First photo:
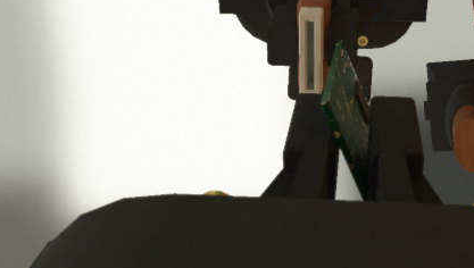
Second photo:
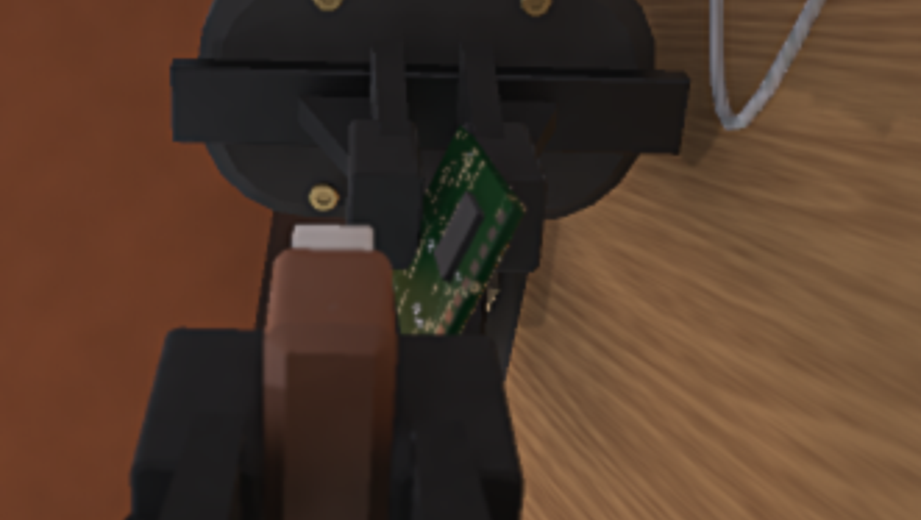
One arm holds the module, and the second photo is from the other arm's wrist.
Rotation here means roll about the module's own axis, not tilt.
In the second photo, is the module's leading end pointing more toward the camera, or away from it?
Toward
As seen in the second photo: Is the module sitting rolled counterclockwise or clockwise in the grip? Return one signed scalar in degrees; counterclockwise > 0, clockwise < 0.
-24
